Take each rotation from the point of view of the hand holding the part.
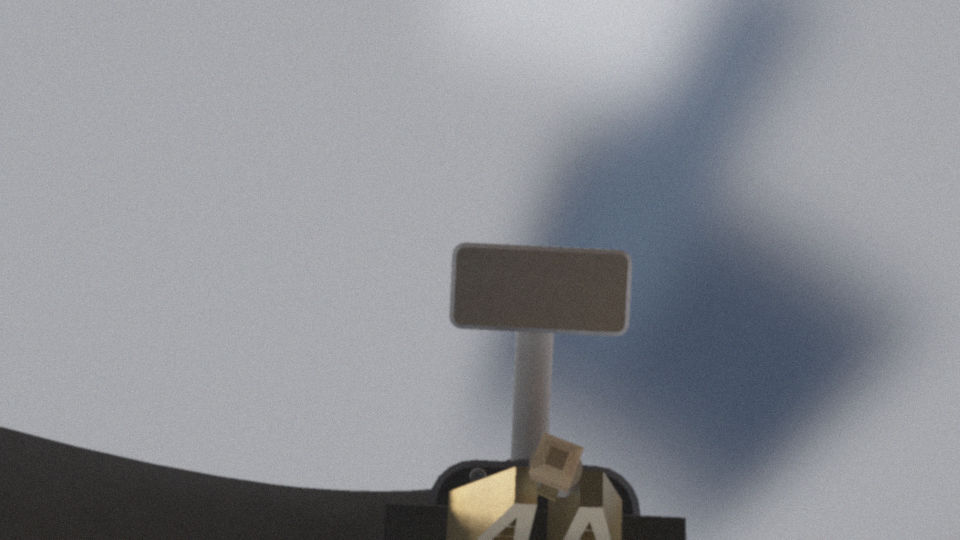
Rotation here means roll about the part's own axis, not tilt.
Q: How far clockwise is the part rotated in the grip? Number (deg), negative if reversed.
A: -18.6
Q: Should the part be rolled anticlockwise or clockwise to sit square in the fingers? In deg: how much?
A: 18.6° clockwise
